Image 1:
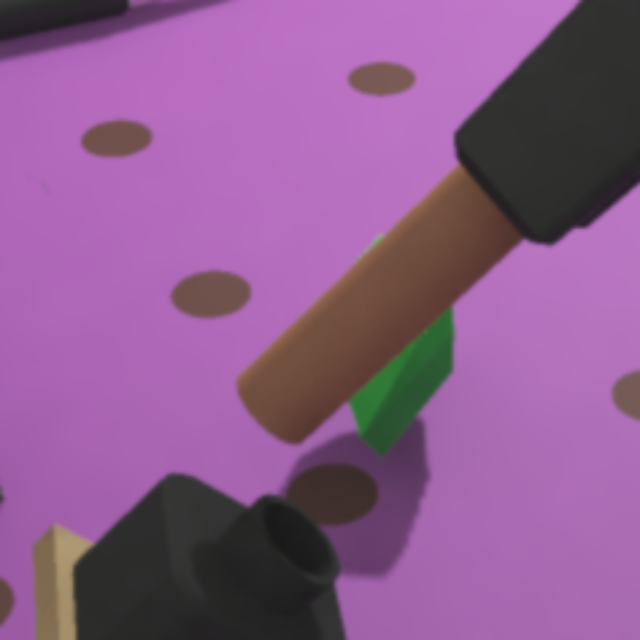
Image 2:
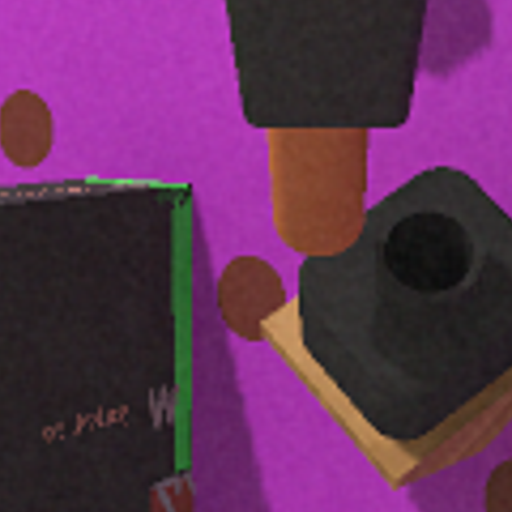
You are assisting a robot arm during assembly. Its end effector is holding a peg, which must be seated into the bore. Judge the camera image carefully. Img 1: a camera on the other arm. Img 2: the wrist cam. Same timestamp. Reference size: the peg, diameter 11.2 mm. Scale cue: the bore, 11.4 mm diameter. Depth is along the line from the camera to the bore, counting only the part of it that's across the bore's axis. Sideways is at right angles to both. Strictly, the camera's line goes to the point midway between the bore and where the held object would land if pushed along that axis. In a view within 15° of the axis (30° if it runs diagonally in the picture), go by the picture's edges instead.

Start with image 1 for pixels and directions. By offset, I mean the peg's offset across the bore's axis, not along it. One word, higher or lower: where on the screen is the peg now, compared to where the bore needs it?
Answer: higher
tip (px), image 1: [271, 409]
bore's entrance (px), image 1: [298, 538]
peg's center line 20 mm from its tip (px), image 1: [384, 302]
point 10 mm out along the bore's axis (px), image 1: [353, 489]
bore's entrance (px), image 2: [429, 251]
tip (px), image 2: [318, 215]
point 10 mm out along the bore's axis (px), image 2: [434, 216]
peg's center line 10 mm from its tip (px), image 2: [318, 176]
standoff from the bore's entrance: 8.4 mm
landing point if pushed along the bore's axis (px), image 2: [319, 245]
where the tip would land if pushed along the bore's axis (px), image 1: [225, 451]
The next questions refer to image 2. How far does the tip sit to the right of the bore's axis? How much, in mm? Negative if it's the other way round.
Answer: -14.0
